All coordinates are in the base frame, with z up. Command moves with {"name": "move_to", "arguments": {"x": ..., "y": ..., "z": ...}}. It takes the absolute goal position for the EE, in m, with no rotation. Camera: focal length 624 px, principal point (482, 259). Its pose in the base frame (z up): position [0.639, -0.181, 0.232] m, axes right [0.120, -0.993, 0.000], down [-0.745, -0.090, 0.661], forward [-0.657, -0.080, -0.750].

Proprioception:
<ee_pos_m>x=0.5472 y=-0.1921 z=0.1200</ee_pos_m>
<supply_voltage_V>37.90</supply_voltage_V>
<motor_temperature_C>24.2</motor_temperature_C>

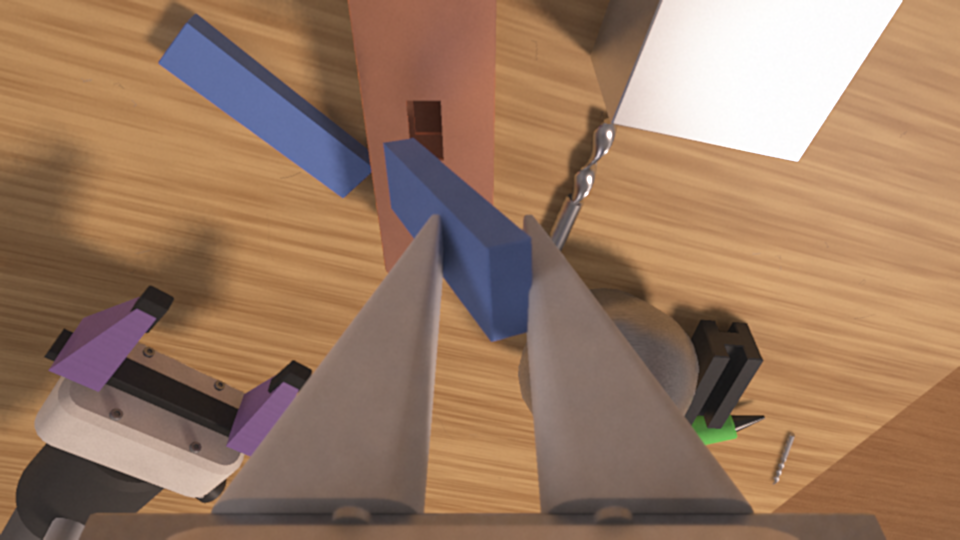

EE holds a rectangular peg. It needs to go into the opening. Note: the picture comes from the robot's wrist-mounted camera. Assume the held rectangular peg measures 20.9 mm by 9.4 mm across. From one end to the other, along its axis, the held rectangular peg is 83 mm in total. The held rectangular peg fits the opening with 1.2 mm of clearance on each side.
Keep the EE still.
{"name": "move_to", "arguments": {"x": 0.5472, "y": -0.1921, "z": 0.1200}}
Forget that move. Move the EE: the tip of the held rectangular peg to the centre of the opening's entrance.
{"name": "move_to", "arguments": {"x": 0.5460, "y": -0.1975, "z": 0.0917}}
